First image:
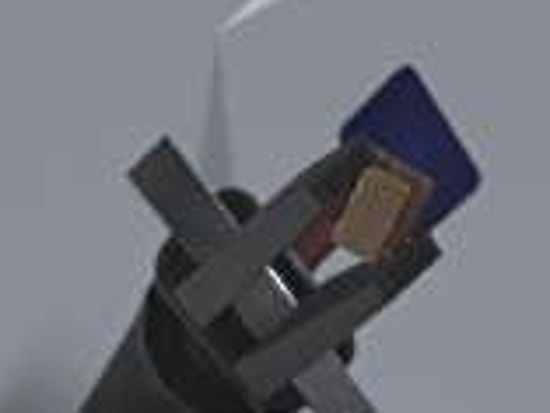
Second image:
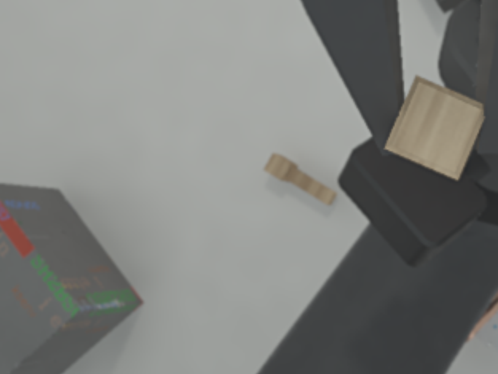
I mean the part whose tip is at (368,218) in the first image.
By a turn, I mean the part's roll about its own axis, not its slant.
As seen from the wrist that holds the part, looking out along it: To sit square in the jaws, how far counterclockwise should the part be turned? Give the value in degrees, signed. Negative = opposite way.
24
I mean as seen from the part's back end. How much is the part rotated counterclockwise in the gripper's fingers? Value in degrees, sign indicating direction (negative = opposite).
-24
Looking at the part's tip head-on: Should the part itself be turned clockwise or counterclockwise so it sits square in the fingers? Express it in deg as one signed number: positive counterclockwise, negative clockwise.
-24
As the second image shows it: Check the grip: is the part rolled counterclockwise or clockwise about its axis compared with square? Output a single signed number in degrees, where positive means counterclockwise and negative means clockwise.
-24
